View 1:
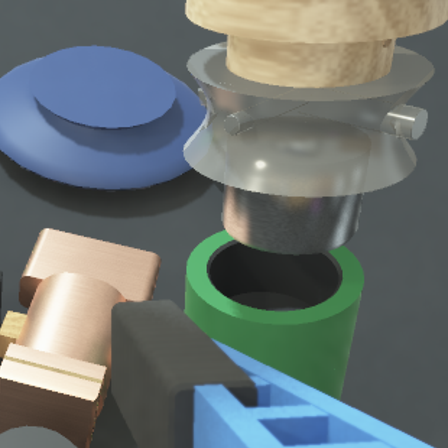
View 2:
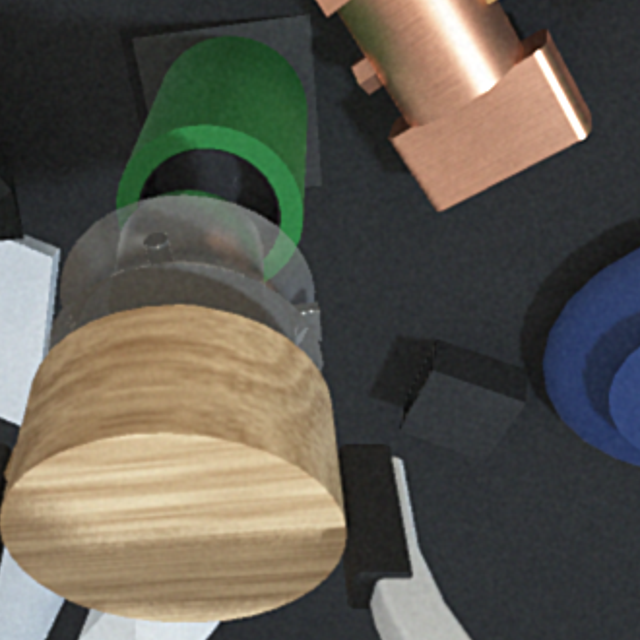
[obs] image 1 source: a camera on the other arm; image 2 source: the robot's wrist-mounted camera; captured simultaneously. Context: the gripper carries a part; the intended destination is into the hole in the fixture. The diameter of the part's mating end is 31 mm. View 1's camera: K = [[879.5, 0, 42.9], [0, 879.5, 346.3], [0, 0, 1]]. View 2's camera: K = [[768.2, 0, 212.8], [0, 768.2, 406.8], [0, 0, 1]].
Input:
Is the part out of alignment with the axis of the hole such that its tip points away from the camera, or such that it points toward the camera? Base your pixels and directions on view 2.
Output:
toward
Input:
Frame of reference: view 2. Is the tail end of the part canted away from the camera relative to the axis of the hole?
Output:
yes
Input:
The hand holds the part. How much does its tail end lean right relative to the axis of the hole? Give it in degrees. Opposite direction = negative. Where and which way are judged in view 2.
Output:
+6
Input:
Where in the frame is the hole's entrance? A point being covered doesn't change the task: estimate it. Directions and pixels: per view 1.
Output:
[273, 270]
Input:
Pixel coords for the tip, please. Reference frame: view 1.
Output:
[288, 226]
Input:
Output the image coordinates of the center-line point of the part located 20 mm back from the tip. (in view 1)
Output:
[297, 144]
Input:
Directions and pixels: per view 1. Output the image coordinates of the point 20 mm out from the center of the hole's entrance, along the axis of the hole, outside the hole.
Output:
[282, 200]
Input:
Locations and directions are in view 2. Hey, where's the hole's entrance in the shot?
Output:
[208, 217]
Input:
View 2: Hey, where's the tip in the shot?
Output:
[190, 250]
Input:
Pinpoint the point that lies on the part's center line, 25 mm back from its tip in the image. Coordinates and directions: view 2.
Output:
[186, 328]
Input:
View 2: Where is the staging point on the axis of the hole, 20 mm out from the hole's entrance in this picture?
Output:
[198, 264]
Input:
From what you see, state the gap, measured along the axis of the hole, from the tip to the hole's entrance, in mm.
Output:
13.9
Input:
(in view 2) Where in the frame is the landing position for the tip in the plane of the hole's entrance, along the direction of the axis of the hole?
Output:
[198, 218]
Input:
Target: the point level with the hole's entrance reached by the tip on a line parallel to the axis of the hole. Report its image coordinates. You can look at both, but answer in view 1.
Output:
[281, 274]
